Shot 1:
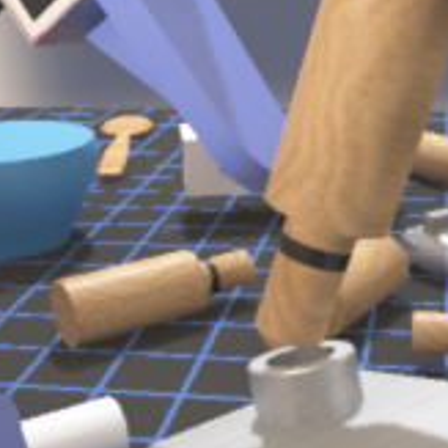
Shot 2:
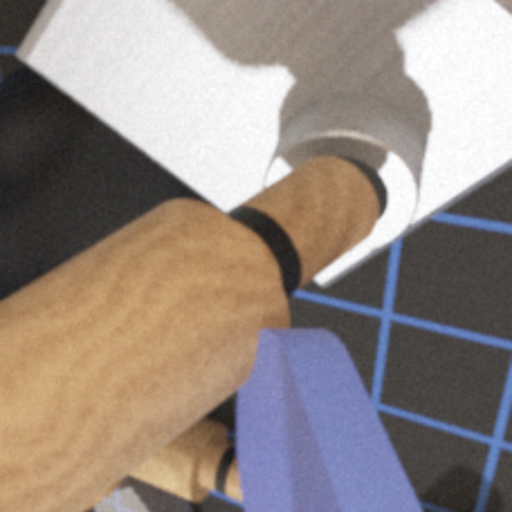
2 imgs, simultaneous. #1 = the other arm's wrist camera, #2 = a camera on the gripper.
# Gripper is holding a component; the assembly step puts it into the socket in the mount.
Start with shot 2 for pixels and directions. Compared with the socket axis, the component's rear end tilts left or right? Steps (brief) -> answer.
Tip at (337, 199)
30 mm back along its center line: (138, 335)
If it were straight, that would be at (284, 402)
The difference has a component of 160.5 px left
At about 11.14 px/mm, that's 160.5 / 11.14 = 14.4 mm
Its rear end leans asin(14.4 / 30) = 29° that way, so its tip points right
So: left
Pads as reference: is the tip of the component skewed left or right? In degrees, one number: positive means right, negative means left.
52
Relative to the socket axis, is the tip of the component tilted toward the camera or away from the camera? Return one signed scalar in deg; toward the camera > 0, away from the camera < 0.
2
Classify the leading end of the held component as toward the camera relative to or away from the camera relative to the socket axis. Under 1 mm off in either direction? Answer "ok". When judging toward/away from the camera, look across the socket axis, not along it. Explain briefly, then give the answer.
Shot 2: tip at (337, 199), socket at (337, 197)
Shot 1: tip at (288, 333), socket at (300, 356)
Let g be the gap along the axis, d the offset away from shot 2's camera, and s the offset to the right in shot 2
s ≈ 0.1 mm
In shot 2 it looks 0.2 mm out along the axis: 0.6 g + 0.8 d = 0.2
In shot 1 it looks 3.8 mm out along the axis: 0.97 g + 0.22 d + 0.09 s = 3.8
Solving: g = 4.6 mm, d = -3.2 mm
So: toward
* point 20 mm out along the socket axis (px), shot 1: (276, 233)
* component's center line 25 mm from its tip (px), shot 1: (337, 181)
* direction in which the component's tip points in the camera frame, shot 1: [-0.28, 0.89, 0.35]
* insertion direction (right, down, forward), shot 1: [0.19, 0.96, 0.22]
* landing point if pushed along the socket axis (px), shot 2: (343, 175)
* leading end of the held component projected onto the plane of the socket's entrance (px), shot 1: (293, 361)
